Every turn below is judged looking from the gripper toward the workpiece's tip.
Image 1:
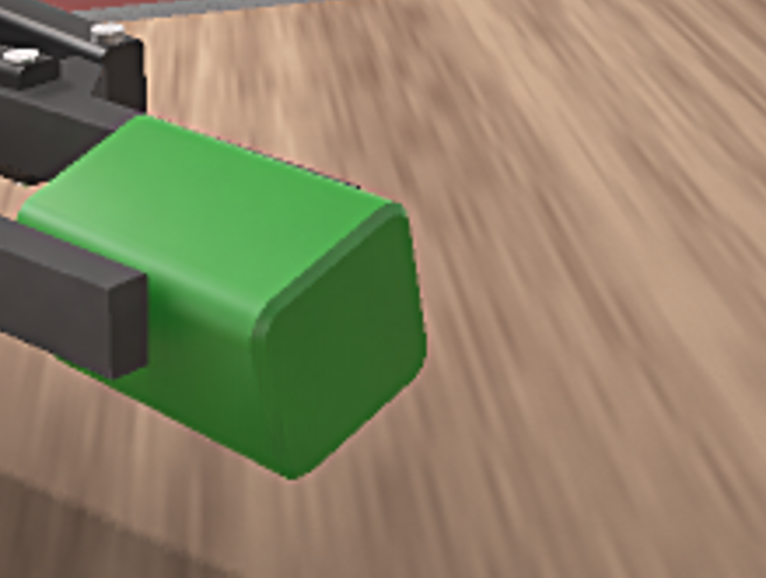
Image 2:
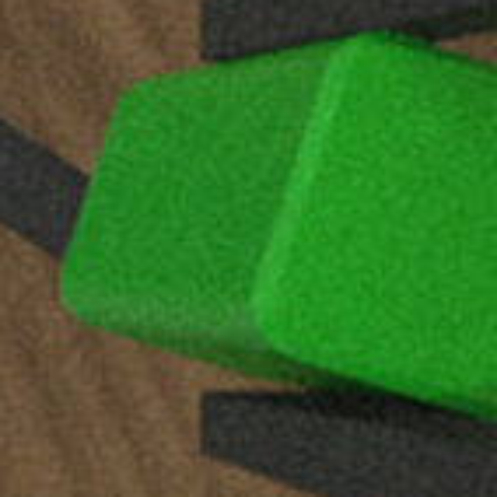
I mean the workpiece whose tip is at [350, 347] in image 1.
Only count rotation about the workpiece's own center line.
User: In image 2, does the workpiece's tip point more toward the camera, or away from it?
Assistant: Away

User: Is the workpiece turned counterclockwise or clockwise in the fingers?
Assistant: Clockwise

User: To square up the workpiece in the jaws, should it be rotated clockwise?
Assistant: No
